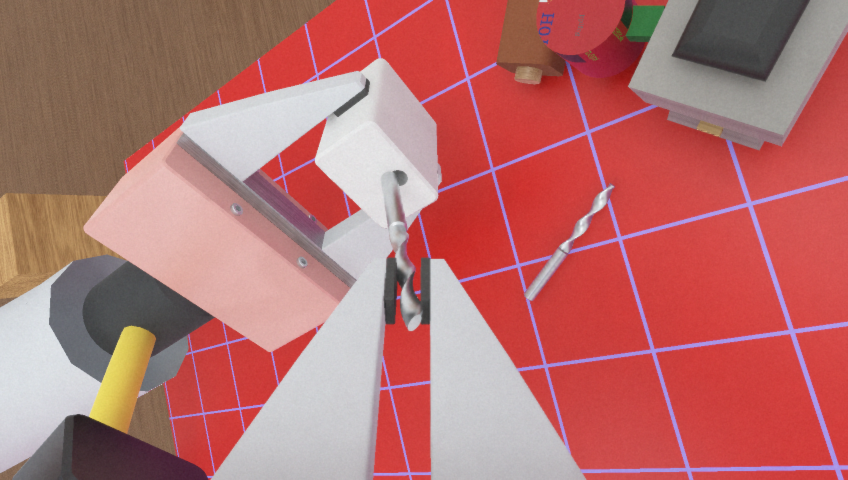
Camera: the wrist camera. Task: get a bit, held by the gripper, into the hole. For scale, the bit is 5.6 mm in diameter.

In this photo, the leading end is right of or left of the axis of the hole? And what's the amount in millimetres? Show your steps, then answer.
Leading end at x=388, y=178, hole at x=398, y=178
Gap along the axis ≈ 0.5 mm
Pushed straight in, it lands at x=388, y=177
Its miss has a component of 9.3 px left
Scale that way ≈ 3.0 px/mm
Offset = 9.3 / 3.0 = 3.1 mm
Final answer: Left, 3.1 mm

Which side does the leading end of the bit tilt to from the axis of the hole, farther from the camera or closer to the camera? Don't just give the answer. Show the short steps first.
Leading end at x=388, y=178
50 mm back along its center line: x=406, y=277
If it were straight, that would be at x=377, y=287
The difference has a component of 10.4 px closer to the camera
At about 2.69 px/mm, that's 10.4 / 2.69 = 3.9 mm
Its back end leans asin(3.9 / 50) = 4° that way, so its leading end points farther from the camera
Final answer: Farther

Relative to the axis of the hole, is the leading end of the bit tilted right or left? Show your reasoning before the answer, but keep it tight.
Leading end at x=388, y=178
50 mm back along its center line: x=406, y=277
If it were straight, that would be at x=377, y=287
The difference has a component of 27.7 px right
At about 3.88 px/mm, that's 27.7 / 3.88 = 7.1 mm
Its back end leans asin(7.1 / 50) = 8° that way, so its leading end points left
Final answer: Left
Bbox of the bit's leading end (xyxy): [382, 172, 395, 183]
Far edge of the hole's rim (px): x=397, y=186
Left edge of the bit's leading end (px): x=382, y=178
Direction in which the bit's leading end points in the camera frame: [-0.14, -0.61, 0.78]
